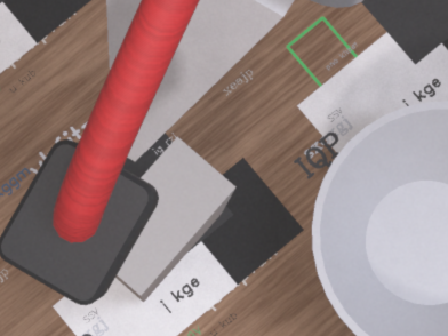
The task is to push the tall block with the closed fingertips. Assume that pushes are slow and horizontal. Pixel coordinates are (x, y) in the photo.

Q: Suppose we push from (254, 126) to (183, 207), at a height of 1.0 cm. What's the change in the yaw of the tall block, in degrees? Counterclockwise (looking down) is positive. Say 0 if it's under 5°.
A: 0
